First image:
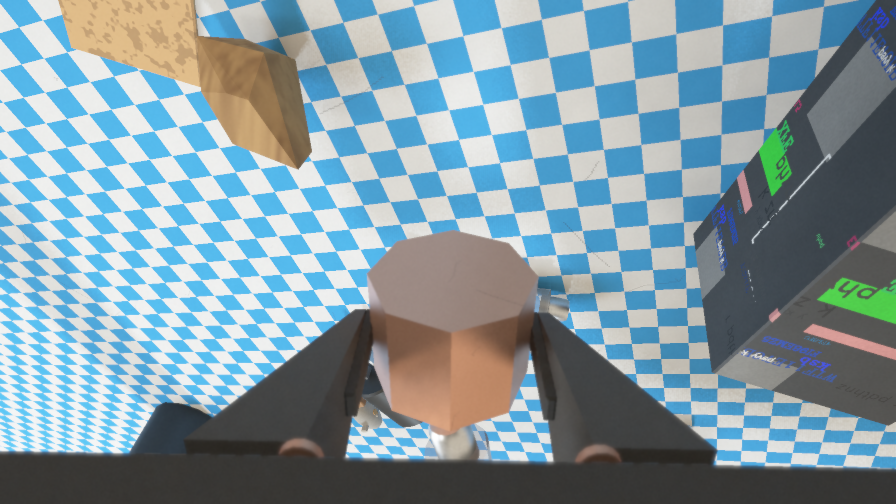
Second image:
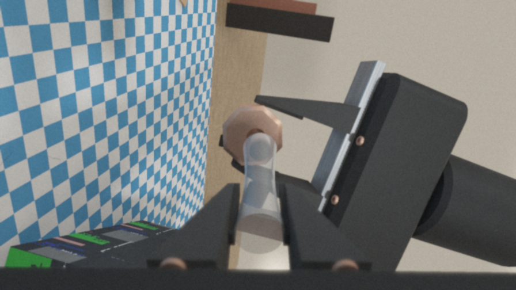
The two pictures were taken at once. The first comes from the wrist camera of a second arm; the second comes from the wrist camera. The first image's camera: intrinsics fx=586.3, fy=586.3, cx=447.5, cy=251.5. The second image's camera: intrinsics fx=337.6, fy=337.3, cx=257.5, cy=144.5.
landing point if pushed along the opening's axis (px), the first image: (447, 388)
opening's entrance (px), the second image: (256, 138)
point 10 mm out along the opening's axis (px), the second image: (256, 141)
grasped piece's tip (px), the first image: (447, 421)

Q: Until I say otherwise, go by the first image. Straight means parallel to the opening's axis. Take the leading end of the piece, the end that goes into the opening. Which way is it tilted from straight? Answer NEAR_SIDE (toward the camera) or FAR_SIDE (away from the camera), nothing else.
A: FAR_SIDE

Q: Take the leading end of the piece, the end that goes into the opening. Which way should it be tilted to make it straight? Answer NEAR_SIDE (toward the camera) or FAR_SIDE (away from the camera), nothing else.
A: NEAR_SIDE
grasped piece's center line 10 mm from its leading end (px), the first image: (458, 451)
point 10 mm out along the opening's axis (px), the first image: (450, 414)

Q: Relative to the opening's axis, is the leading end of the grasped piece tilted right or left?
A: left

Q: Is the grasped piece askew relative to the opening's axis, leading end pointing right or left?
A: left
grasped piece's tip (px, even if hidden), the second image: (260, 140)
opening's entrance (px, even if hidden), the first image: (451, 383)
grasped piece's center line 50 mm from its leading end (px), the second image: (259, 201)

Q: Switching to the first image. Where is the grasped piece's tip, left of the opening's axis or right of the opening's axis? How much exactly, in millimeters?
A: left, 0.7 mm
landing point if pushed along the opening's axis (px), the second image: (259, 137)
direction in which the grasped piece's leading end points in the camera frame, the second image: [0.01, -0.42, 0.91]

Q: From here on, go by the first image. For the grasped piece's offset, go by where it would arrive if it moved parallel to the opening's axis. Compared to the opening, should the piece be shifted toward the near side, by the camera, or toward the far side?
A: Toward the far side, 1.5 mm.

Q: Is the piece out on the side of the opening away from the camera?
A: No
